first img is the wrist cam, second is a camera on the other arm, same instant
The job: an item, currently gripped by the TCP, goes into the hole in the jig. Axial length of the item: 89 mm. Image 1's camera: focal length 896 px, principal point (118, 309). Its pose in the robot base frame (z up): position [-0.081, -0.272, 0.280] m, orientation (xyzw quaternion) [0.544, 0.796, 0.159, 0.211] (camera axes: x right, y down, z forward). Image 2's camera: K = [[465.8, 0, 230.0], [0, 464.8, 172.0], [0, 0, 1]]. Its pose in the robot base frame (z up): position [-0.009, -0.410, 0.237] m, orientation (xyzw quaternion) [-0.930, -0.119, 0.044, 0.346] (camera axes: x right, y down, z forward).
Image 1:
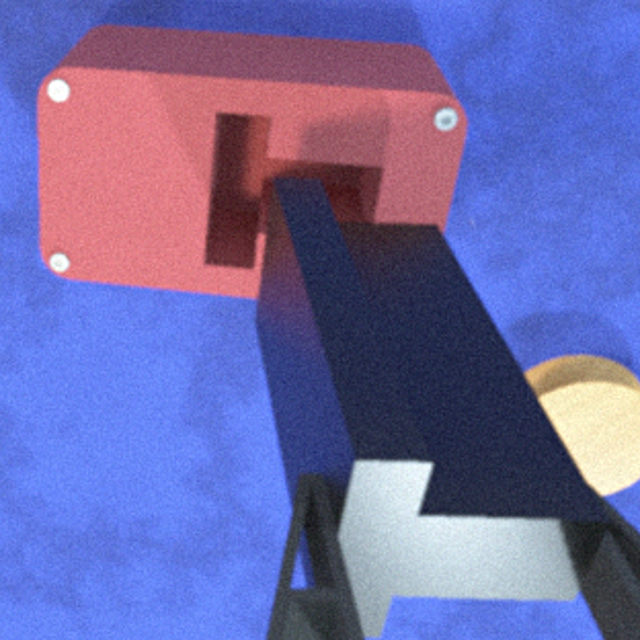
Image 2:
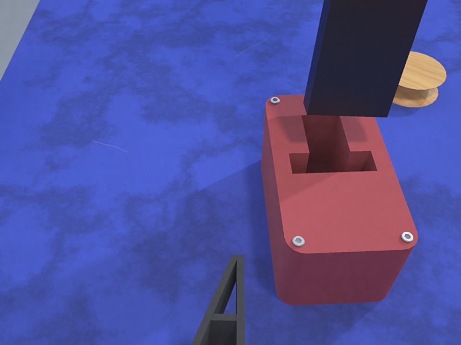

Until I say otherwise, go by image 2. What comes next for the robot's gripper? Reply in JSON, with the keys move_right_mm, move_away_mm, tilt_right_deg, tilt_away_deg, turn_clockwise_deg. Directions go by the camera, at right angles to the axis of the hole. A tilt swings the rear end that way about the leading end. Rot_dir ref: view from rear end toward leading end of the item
{"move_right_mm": -0.1, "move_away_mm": -13.5, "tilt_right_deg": -1, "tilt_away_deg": -10, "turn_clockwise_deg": 0}
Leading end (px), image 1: (346, 255)
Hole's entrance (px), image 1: (292, 199)
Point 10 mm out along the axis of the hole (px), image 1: (292, 214)
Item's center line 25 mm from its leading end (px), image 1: (369, 316)
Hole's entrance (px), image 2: (327, 141)
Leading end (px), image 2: (338, 94)
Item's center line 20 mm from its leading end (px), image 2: (347, 57)
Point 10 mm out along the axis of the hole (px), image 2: (330, 127)
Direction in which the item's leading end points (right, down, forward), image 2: [-0.07, 0.76, 0.65]
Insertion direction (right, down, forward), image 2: [0.00, 0.65, 0.76]
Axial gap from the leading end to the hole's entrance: 20.0 mm
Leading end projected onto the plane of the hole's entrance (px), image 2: (331, 124)
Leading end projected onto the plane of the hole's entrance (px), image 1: (341, 220)

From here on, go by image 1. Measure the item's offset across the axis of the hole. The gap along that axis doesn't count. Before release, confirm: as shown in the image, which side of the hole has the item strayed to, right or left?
Right

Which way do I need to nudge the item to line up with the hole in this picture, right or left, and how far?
Left, 11.6 mm
